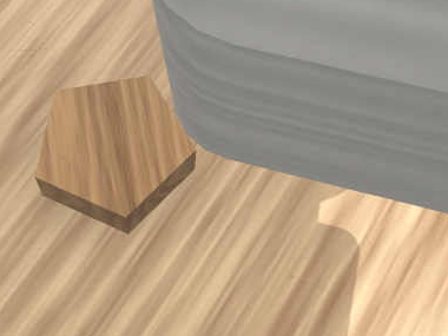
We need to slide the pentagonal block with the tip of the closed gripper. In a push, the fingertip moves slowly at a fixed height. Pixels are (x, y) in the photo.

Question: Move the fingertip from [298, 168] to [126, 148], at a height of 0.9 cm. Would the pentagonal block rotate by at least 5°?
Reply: No
